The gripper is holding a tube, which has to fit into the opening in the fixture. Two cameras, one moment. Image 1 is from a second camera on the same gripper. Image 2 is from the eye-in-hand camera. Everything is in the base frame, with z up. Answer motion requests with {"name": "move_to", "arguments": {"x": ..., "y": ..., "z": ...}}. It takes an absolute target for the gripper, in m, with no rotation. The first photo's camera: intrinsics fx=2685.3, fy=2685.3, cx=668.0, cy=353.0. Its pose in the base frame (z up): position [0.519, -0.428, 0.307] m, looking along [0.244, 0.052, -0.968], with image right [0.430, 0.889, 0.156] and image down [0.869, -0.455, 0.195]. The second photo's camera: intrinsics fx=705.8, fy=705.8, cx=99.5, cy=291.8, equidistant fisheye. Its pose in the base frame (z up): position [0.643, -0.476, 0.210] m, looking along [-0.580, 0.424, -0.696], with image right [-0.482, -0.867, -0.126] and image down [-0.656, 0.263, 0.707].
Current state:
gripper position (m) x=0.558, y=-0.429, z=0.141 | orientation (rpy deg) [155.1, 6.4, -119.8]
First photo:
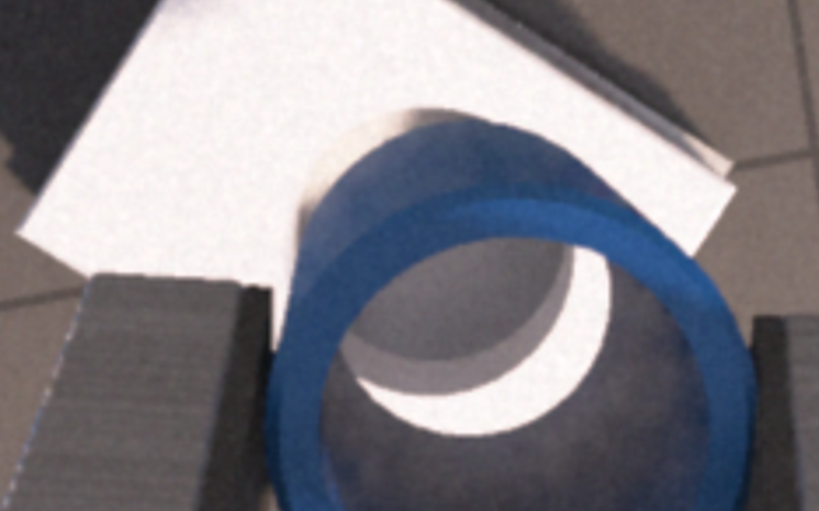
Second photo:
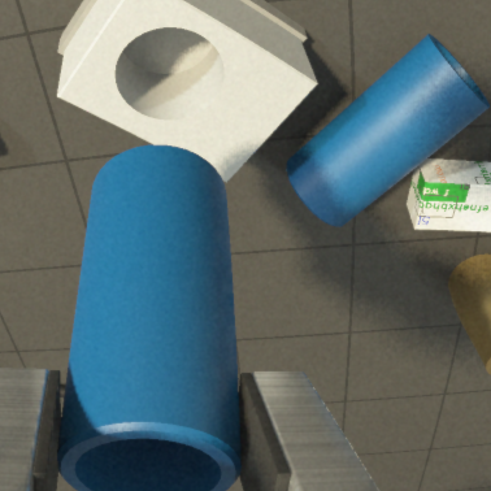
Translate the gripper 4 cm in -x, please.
{"name": "move_to", "arguments": {"x": 0.518, "y": -0.429, "z": 0.141}}
